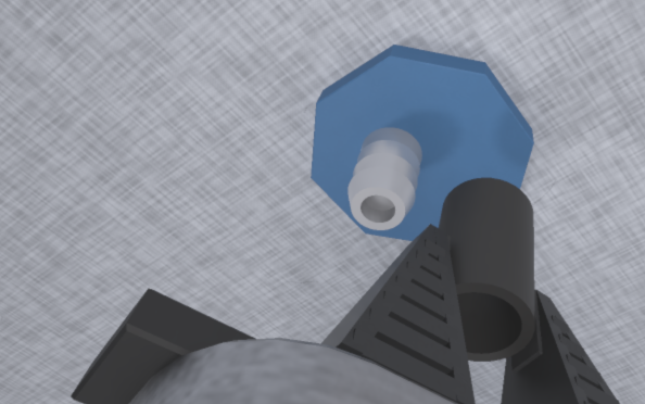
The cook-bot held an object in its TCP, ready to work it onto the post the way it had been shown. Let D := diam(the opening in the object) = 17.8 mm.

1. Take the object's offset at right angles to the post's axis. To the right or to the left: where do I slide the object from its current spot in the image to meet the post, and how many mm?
To the left, 27.2 mm
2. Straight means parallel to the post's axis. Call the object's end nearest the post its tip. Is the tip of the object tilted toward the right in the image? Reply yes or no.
yes
